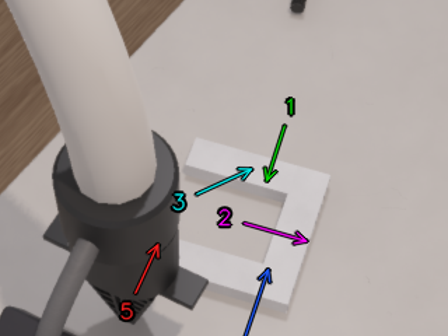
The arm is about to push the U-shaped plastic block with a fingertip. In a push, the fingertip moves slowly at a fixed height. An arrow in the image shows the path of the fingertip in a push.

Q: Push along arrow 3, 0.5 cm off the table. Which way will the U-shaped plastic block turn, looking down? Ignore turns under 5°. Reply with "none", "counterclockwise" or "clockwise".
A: clockwise
